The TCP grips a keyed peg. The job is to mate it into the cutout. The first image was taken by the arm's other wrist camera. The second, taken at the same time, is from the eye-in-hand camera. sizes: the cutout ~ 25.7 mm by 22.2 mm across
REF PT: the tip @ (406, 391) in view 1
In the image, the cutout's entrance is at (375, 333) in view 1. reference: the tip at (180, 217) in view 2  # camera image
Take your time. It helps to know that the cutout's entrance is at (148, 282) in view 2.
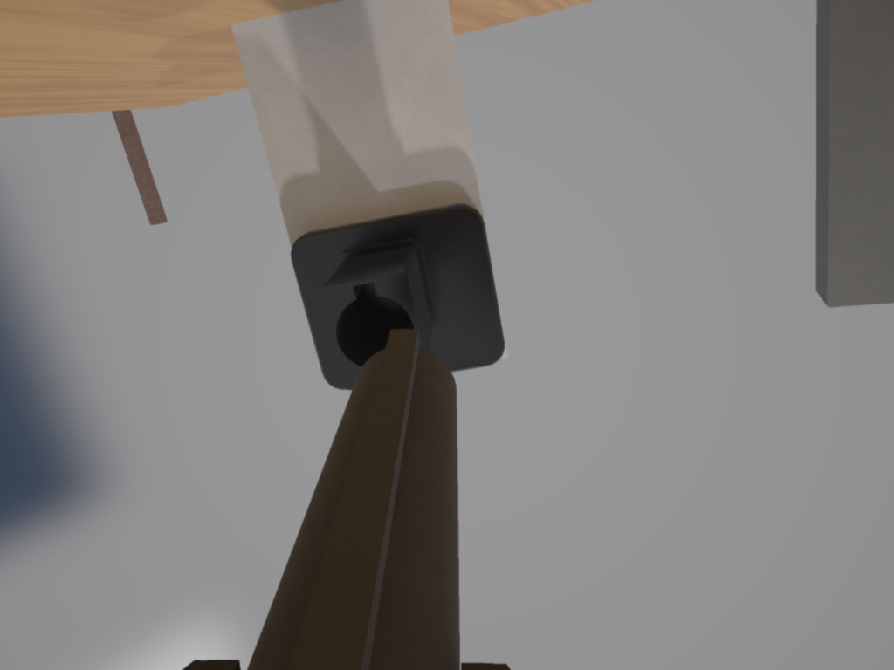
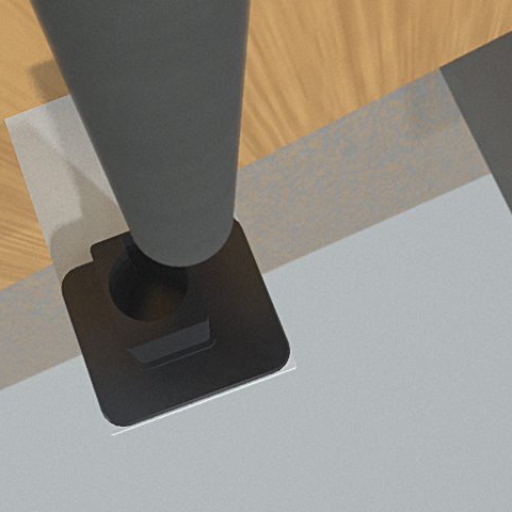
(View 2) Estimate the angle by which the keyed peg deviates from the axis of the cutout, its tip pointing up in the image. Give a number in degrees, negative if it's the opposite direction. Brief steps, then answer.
Tip at (180, 217)
50 mm back along its center line: (159, 90)
If it were straight, that would be at (159, 90)
The difference has a component of 0.0 px down in the image
At about 7.03 px/mm, that's 0.0 / 7.03 = 0.0 mm
Its back end leans asin(0.0 / 50) = 0° that way
Final answer: 0

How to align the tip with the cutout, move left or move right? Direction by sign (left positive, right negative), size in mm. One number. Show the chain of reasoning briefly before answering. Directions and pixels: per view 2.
Tip at (180, 217), cutout at (148, 282)
Gap along the axis ≈ 43.1 mm
Pushed straight in, it lands at (189, 268)
Its miss has a component of 41.6 px right
Scale that way ≈ 3.62 px/mm
Offset = 41.6 / 3.62 = 11.5 mm
Final answer: 11.5

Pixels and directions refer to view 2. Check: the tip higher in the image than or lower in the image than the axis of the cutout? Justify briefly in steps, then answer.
Tip at (180, 217), cutout at (148, 282)
Gap along the axis ≈ 43.1 mm
Pushed straight in, it lands at (189, 268)
Its miss has a component of 12.2 px up in the image
Scale that way ≈ 3.53 px/mm
Offset = 12.2 / 3.53 = 3.5 mm
Final answer: Higher

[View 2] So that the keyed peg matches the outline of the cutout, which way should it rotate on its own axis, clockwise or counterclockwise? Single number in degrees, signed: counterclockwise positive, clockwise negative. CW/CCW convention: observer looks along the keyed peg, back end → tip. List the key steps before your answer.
Across its tip, its midline runs from (134, 225) to (227, 208)
Matched to the cutout, that would run from (137, 233) to (224, 200)
So it's rolled about 11° clockwise
Final answer: 11

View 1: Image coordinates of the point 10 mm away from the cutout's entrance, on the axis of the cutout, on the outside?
(370, 345)

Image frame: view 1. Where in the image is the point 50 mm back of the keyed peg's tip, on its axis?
(380, 537)

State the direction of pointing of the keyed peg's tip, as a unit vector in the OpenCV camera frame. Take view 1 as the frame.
[0.01, -0.33, 0.95]

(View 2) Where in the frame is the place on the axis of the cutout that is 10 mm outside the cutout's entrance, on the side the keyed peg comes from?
(143, 273)

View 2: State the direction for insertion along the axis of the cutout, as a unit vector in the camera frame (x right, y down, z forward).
[0.09, 0.17, 0.98]

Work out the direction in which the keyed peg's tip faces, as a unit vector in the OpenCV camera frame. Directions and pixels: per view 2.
[0.09, 0.17, 0.98]

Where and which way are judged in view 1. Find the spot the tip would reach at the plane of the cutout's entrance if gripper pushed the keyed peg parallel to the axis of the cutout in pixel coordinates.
(417, 328)
